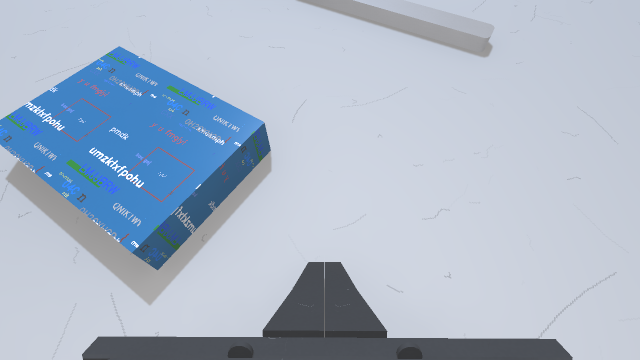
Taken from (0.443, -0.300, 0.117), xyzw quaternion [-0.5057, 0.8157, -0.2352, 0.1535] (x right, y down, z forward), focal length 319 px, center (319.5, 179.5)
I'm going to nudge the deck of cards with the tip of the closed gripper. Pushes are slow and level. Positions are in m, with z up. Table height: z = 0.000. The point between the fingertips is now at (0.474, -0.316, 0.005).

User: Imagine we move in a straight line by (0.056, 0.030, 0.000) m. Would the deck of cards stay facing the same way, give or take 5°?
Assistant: Yes.
